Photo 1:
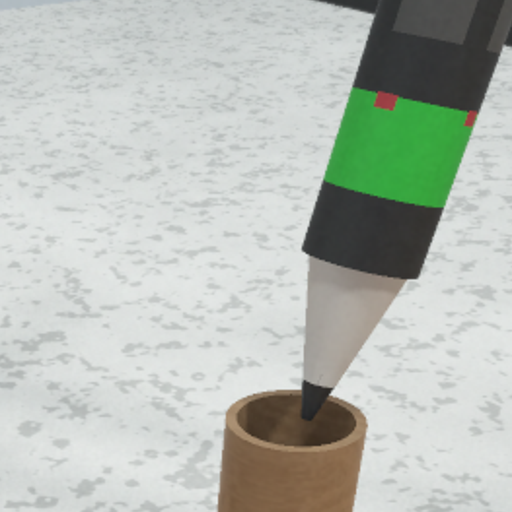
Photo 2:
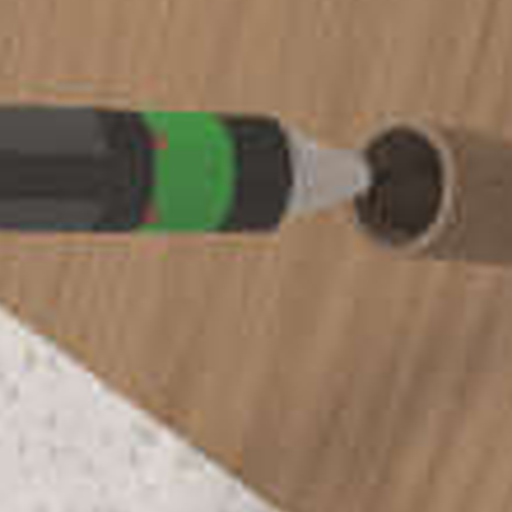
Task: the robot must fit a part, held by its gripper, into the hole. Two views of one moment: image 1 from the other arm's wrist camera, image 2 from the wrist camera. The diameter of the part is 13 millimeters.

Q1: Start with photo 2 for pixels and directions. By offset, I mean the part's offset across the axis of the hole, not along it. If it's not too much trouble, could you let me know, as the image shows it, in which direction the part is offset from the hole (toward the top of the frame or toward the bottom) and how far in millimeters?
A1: Toward the top of the frame, 0.8 mm
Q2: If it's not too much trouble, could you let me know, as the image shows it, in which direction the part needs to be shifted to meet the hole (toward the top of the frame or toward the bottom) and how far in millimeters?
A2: Toward the bottom of the frame, 0.8 mm
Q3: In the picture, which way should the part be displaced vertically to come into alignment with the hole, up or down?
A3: Down
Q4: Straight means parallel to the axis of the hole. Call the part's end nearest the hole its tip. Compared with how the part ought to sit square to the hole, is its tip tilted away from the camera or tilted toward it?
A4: Toward it
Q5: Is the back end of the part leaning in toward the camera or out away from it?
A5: away
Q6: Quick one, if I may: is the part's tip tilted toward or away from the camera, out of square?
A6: Toward
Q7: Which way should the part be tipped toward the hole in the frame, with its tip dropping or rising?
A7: dropping
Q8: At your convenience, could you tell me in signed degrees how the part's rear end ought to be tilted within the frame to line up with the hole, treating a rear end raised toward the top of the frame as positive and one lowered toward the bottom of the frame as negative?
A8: +5°
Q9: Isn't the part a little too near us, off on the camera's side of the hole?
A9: No
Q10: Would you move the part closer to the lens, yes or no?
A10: Yes
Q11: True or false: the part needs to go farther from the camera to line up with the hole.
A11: False
